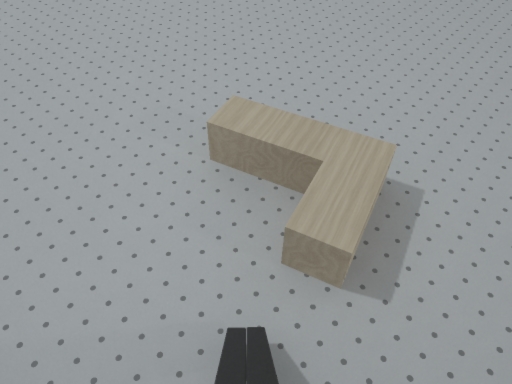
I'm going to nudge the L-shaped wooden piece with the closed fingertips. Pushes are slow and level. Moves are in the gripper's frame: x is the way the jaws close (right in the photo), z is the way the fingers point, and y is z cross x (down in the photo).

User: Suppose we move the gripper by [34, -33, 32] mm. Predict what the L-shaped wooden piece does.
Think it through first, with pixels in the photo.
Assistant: The push goes from [246, 343] to [322, 239].
In the photo, it goes mostly up.
The center of mass is at [307, 172]. Projected to the push's height, it's at [305, 184].
The push's line passes right of the center of mass.
Pushing up, right of the center of mass, turns it counterclockwise.
Answer: It slides, and turns counterclockwise by about 15° (seen from above).

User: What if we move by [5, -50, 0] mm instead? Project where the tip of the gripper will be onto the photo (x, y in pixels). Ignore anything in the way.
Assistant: [260, 206]

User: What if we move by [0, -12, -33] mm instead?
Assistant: [246, 346]
